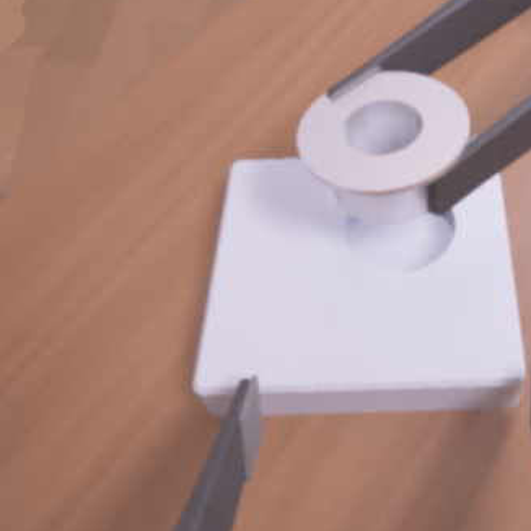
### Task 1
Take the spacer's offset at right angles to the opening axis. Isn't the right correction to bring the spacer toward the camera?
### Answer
Yes
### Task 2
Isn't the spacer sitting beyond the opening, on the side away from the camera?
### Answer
Yes
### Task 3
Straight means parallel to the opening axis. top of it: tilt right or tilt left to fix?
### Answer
right
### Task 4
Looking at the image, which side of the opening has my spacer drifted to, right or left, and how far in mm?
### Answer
Left, 1 mm
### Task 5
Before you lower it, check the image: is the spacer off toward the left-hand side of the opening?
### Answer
Yes
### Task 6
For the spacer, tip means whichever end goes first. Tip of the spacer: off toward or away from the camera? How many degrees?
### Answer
Toward, 5°
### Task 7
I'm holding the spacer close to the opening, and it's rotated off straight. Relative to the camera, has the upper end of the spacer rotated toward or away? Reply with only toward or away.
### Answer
away
